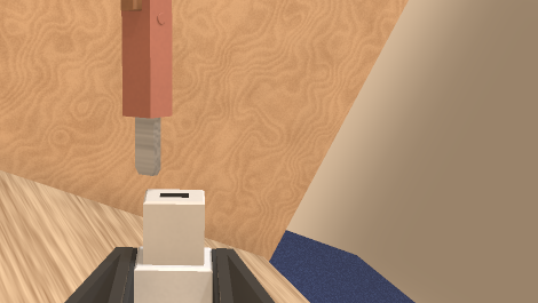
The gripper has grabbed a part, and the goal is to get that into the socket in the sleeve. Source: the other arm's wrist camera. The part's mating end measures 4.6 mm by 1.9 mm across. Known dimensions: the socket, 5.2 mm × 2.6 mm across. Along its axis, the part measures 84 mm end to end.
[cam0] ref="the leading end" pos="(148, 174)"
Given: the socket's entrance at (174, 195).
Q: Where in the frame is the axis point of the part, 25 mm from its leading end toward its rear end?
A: (146, 35)

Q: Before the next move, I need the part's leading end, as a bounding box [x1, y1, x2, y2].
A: [138, 173, 157, 176]

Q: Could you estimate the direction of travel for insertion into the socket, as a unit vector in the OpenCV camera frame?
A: [-0.01, 0.98, 0.21]

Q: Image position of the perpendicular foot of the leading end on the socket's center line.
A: (174, 179)

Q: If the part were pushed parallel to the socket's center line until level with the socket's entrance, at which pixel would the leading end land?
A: (148, 190)

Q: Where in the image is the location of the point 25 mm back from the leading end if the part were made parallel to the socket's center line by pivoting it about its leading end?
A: (148, 36)

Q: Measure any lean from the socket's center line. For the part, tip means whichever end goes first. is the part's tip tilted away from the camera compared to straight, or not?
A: no

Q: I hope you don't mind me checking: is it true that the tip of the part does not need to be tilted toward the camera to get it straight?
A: Yes

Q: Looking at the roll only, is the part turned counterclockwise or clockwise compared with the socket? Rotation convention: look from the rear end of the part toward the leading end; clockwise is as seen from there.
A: clockwise

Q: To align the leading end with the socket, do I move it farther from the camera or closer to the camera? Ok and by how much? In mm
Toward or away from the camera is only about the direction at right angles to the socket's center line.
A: closer, 2.8 mm

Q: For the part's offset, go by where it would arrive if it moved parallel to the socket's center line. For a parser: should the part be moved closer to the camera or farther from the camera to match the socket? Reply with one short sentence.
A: It should be moved closer to the camera.

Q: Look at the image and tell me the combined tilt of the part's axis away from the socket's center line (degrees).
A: 6°
